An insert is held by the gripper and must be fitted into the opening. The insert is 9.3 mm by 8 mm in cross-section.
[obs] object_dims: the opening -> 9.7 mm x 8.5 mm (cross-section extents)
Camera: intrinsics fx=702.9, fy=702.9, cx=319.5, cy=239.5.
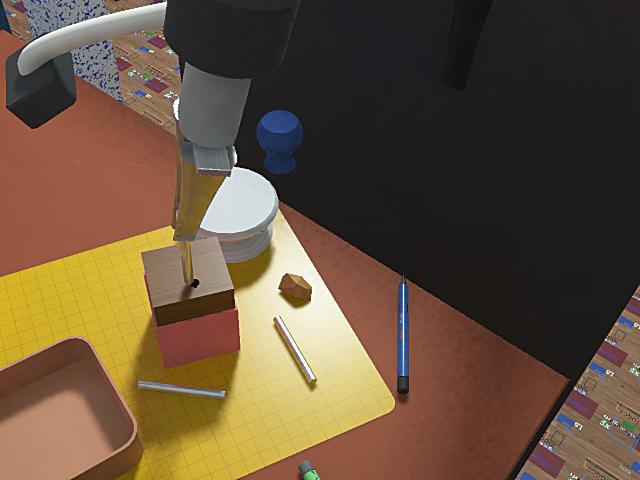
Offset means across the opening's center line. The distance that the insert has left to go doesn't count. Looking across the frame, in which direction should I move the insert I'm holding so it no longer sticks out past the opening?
To the right.
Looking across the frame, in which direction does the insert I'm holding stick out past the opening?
To the left.
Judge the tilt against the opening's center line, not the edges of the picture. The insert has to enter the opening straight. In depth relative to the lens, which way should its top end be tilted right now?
Toward the lens
